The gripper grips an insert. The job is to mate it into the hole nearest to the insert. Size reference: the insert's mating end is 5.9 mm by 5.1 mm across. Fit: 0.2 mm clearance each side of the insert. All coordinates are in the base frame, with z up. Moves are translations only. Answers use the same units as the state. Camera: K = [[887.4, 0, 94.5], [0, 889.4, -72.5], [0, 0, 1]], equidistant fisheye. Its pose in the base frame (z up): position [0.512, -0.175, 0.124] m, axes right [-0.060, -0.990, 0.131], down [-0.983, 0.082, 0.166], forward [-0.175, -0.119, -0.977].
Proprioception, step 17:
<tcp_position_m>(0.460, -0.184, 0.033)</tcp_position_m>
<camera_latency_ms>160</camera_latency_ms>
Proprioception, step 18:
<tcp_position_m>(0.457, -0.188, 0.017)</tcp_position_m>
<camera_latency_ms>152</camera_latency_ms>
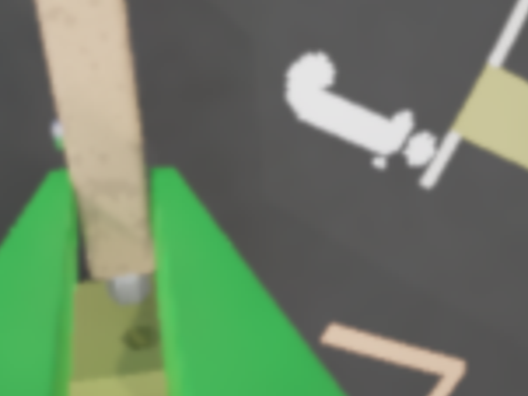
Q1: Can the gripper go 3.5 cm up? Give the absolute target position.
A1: (0.457, -0.188, 0.052)
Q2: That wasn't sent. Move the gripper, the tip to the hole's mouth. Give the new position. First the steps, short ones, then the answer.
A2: Now at (0.457, -0.188, 0.017)
Move by (-0.005, -0.001, 0.003)
x: 0.457 - 0.005 = 0.452
y: -0.188 - 0.001 = -0.189
z: 0.017 + 0.003 = 0.020
=> (0.452, -0.189, 0.020)
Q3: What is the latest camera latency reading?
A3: 152 ms
